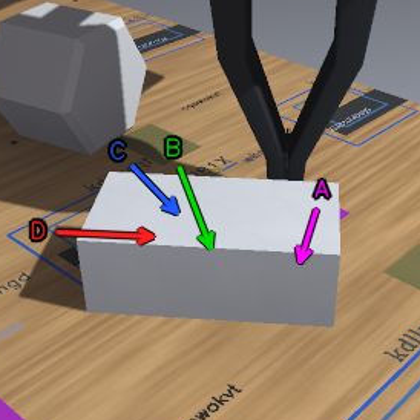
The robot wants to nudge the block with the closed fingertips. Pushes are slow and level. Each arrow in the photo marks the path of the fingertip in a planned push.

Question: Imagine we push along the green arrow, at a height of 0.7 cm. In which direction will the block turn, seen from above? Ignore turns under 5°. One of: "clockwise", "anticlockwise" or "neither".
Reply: neither
